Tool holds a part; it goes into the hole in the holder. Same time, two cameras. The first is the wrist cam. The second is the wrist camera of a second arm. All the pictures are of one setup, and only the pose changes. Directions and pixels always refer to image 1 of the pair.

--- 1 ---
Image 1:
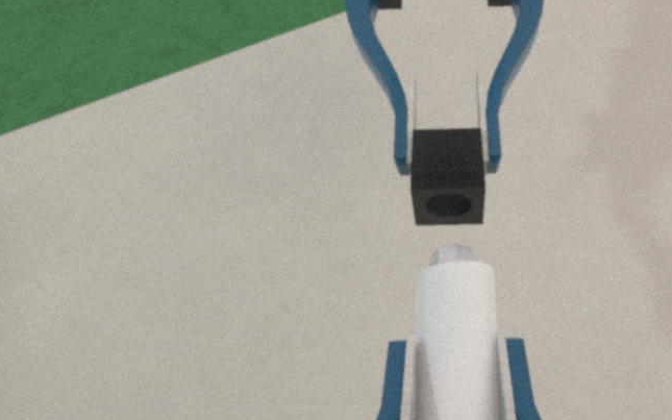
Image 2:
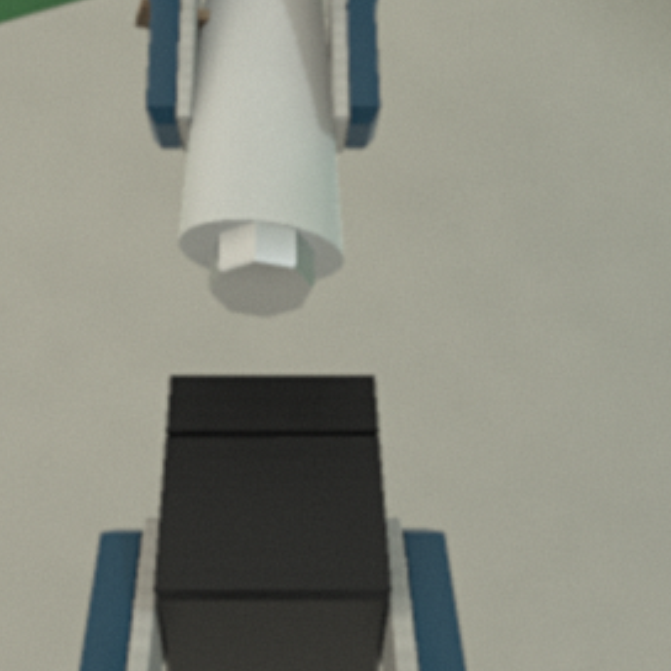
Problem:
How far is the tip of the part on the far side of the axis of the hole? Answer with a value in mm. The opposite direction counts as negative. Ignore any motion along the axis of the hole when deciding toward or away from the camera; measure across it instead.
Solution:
-3

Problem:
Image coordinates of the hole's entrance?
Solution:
x=448, y=207

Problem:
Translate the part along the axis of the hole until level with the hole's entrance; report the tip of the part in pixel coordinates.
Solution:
x=452, y=202

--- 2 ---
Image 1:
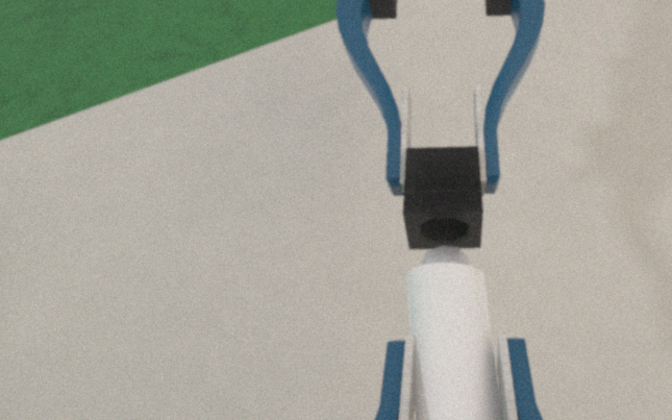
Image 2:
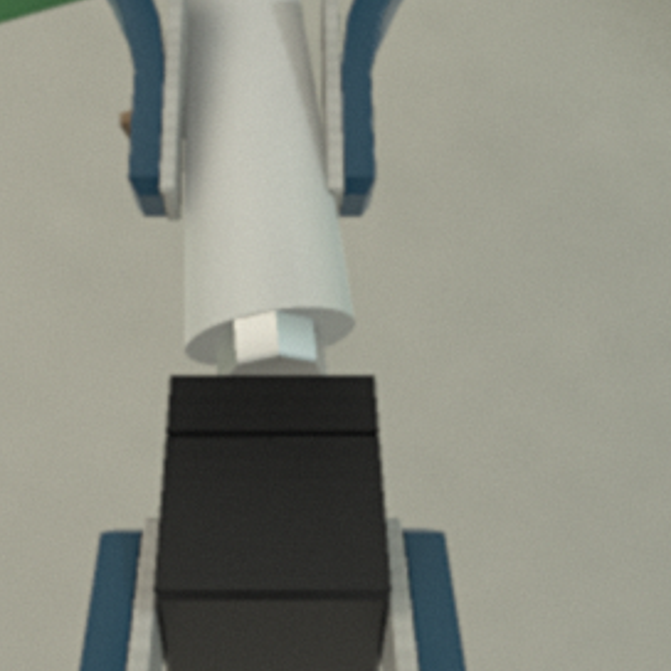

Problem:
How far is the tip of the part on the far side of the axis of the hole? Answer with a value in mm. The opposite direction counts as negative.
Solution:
+2

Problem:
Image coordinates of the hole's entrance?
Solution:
x=444, y=231

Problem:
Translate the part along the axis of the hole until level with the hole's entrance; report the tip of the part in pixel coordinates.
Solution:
x=444, y=234
